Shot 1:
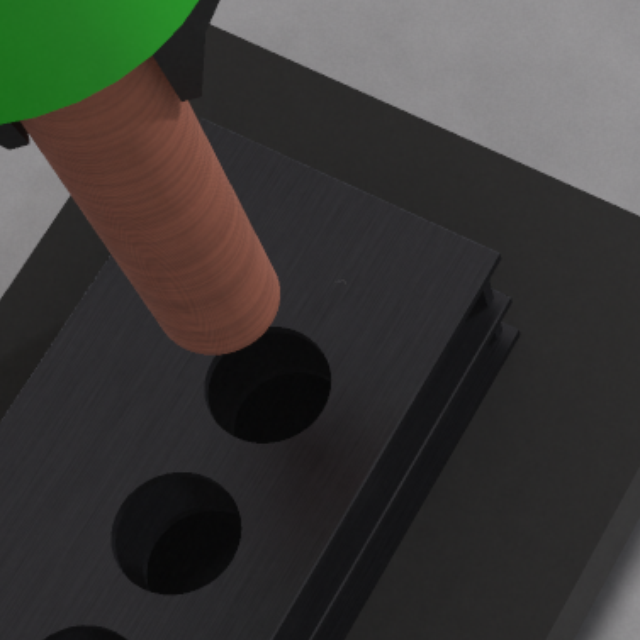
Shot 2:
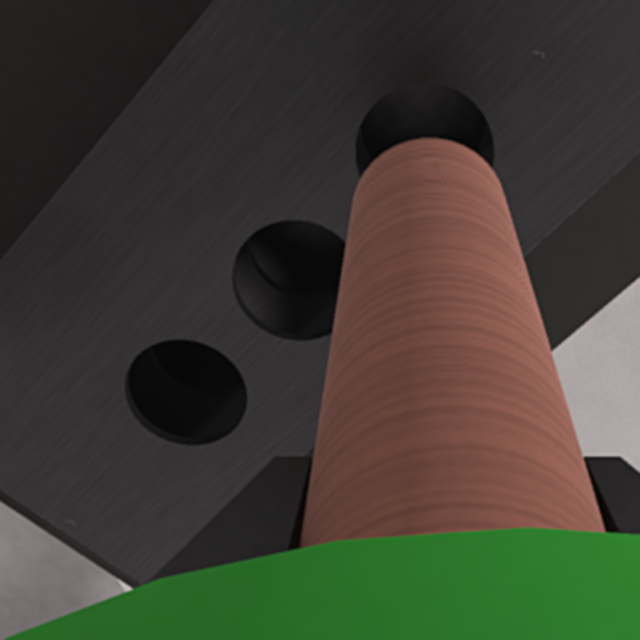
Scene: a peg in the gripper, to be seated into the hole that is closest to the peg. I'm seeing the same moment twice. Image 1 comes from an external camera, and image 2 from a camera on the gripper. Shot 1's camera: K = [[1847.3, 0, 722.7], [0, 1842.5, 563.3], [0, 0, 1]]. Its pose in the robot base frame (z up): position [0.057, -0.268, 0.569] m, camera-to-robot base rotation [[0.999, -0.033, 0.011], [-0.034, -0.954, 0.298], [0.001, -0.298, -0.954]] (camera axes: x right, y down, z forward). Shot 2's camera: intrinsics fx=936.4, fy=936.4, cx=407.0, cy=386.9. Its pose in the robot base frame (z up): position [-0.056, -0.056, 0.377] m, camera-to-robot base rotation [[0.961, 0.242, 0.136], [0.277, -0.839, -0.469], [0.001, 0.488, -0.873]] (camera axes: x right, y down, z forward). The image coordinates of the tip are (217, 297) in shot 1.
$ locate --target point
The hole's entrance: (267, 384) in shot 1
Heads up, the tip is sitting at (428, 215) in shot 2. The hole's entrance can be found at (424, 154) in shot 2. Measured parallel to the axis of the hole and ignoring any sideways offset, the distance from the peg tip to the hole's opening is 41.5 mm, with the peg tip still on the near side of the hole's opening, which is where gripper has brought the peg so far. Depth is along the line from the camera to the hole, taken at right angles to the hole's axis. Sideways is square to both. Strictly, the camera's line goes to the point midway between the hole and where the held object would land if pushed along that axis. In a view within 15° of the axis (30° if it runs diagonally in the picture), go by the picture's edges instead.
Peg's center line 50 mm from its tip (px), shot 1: (143, 173)
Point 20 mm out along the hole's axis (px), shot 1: (245, 347)
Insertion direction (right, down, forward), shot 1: [0.00, 0.30, 0.95]
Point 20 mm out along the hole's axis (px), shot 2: (426, 184)
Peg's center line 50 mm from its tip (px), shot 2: (438, 357)
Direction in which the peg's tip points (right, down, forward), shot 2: [0.00, -0.49, 0.87]
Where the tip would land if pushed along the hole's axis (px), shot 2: (424, 147)
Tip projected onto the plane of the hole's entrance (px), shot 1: (266, 378)

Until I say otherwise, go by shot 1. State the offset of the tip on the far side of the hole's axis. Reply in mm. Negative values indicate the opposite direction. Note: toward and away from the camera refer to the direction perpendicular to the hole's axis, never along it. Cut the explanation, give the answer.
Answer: 1

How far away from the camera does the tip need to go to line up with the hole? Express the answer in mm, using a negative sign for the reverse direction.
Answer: -1
